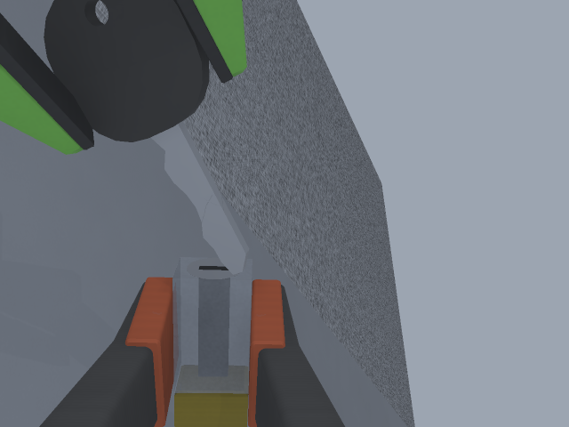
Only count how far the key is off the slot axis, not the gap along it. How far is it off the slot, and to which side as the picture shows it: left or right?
5 mm to the right
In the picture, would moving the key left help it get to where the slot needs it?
Yes
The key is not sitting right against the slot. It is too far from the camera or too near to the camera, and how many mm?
Too near to the camera, by 24 mm.
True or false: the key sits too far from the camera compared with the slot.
False
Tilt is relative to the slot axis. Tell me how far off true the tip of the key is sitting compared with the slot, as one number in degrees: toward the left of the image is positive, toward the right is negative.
-28°
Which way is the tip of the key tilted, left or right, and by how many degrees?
Right, 28 degrees
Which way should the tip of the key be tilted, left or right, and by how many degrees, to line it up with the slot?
Left, 28 degrees
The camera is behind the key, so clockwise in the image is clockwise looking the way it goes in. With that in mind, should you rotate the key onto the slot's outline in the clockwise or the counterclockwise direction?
Rotate it in the counterclockwise direction.
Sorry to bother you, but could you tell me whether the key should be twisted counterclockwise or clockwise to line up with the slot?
Counterclockwise
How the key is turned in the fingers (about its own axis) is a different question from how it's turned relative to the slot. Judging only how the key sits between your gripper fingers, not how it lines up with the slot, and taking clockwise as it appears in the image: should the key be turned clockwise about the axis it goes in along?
No
